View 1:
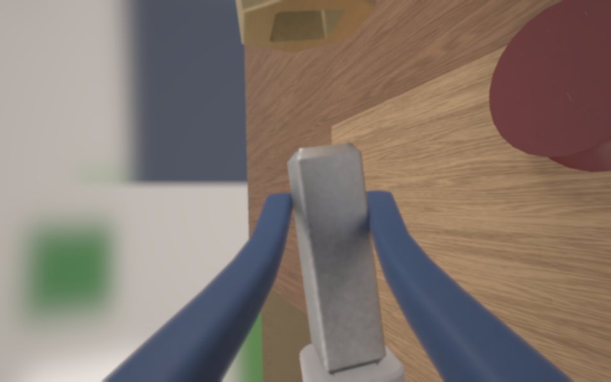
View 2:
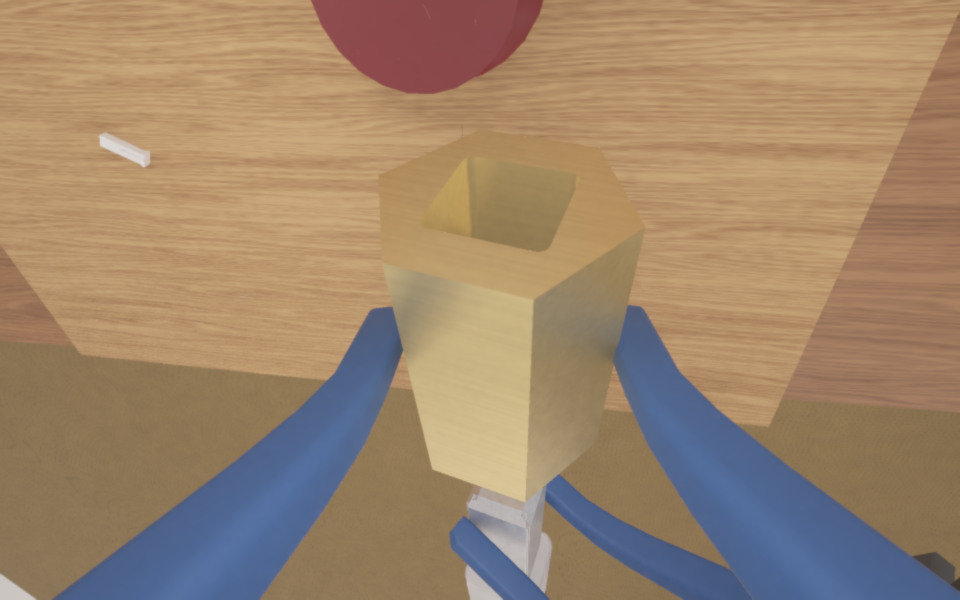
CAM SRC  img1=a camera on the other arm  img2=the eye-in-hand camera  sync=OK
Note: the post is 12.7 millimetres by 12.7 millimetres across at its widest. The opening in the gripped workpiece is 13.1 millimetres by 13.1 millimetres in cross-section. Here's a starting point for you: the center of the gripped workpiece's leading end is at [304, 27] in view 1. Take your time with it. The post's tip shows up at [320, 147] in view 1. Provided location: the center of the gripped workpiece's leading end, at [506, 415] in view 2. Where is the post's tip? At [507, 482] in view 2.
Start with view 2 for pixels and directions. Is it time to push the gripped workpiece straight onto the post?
Yes. It's lined up and straight, so guide it straight on.
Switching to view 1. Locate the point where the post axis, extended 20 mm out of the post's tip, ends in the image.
[307, 47]
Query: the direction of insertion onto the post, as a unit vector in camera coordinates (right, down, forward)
[0.13, 0.99, 0.06]
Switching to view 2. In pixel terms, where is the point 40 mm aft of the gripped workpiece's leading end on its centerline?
[502, 209]
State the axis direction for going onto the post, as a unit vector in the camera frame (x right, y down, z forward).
[0.05, 0.68, 0.73]
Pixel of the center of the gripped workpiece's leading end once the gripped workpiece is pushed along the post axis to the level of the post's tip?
[507, 481]
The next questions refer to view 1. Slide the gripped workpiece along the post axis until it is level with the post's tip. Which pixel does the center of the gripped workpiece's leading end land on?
[320, 147]
